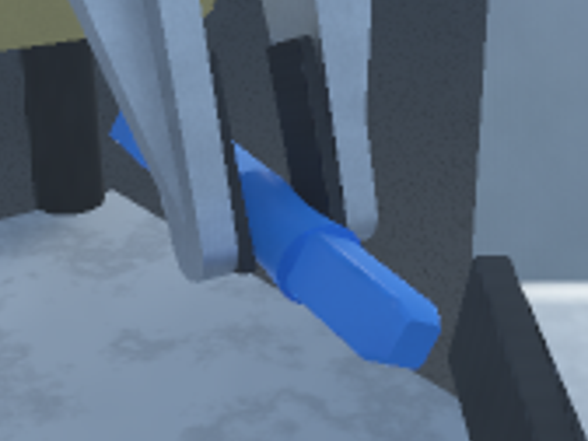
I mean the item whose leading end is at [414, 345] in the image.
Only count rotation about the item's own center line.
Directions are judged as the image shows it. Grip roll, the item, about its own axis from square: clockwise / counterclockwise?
clockwise

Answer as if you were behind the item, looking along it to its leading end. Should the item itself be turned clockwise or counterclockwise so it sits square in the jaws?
clockwise

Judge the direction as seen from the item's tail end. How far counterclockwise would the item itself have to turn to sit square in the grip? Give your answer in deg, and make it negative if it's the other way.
-27
